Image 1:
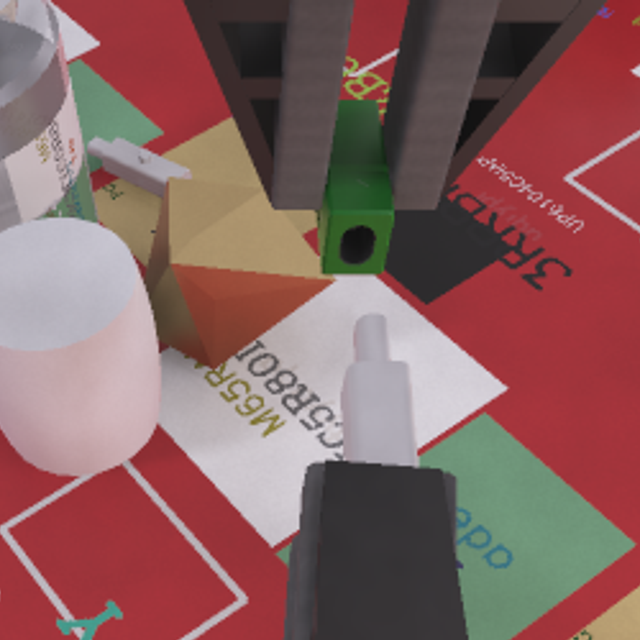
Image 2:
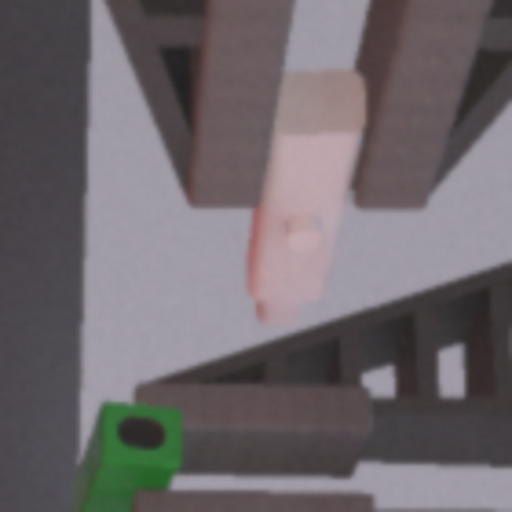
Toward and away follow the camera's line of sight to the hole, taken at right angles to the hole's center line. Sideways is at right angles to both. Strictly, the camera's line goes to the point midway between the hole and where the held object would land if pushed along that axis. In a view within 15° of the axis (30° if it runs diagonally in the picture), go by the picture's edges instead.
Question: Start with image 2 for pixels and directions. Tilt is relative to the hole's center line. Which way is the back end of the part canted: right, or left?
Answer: It's canted left.
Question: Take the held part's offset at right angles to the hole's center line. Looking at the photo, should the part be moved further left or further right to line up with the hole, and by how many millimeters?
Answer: Further left, 8.1 mm
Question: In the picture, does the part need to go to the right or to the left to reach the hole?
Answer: It needs to go to the left.
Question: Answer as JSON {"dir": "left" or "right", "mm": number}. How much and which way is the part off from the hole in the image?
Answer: {"dir": "right", "mm": 8.1}
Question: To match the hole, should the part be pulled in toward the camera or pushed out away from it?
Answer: Pulled in
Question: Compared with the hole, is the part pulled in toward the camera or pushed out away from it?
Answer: Pushed out
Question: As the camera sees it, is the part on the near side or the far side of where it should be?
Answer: the far side
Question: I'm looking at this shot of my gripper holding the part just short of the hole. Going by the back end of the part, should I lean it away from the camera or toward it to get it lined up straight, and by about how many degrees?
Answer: Away from the camera, 4.8°
